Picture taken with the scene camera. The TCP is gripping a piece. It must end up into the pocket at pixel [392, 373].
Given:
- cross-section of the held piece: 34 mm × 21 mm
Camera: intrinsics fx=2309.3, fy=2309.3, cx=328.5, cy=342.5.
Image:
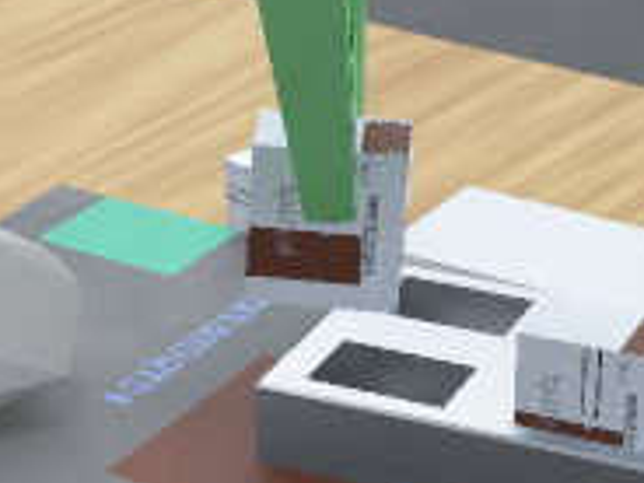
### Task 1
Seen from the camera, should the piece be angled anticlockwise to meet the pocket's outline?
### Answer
No

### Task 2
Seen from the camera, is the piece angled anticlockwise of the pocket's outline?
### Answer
Yes

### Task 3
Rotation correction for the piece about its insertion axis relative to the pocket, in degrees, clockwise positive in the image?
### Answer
+20.3

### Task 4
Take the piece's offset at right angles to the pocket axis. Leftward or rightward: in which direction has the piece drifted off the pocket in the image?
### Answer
Leftward

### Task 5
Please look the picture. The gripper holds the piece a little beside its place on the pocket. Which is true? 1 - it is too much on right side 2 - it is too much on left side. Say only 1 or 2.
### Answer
2

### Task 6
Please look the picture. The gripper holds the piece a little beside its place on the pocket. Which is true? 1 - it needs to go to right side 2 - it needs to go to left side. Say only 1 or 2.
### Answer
1

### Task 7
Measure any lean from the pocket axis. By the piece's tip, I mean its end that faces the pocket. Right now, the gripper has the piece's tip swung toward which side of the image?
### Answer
Left

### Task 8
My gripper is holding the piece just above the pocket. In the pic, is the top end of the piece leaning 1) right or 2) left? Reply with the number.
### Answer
1

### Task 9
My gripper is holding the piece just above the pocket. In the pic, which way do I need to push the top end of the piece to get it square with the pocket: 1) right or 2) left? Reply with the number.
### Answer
2
